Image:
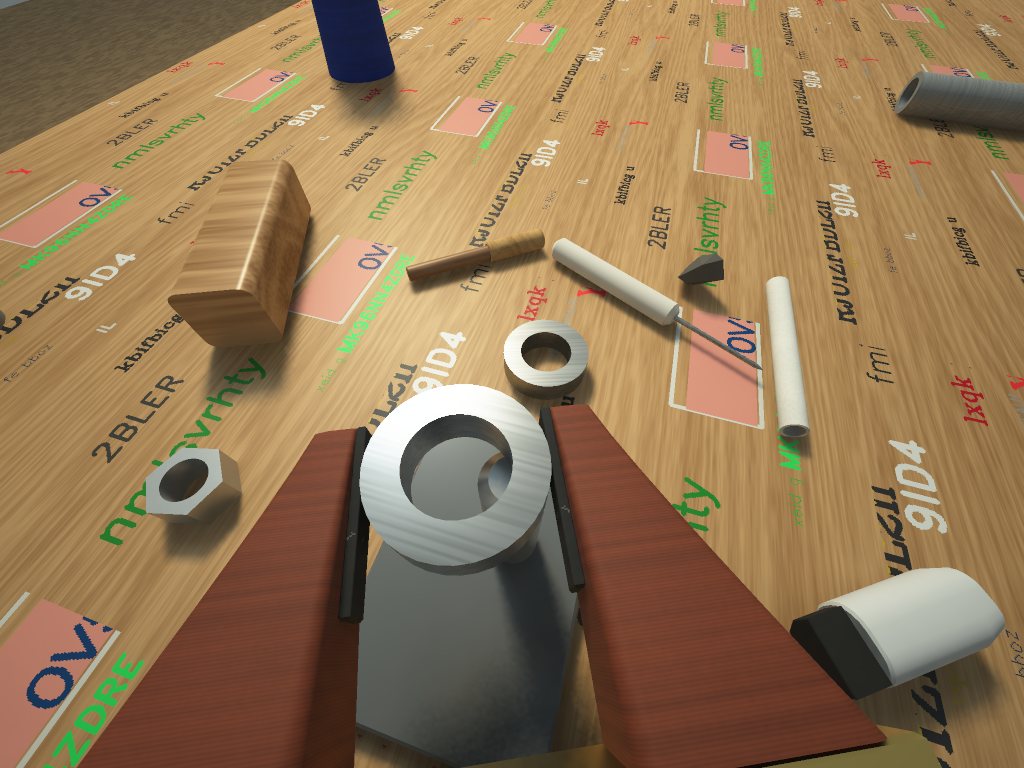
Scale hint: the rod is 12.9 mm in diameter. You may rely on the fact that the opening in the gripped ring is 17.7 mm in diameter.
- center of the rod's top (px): [513, 478]
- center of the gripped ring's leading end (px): [462, 482]
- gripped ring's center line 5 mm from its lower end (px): [459, 472]
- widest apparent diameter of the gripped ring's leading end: 175 px
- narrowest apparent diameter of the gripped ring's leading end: 162 px
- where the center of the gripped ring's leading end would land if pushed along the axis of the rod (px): [462, 483]

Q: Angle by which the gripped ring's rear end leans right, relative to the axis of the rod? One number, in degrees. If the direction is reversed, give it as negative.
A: 0.0

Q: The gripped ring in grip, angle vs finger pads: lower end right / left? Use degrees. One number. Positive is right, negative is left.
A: 0.0
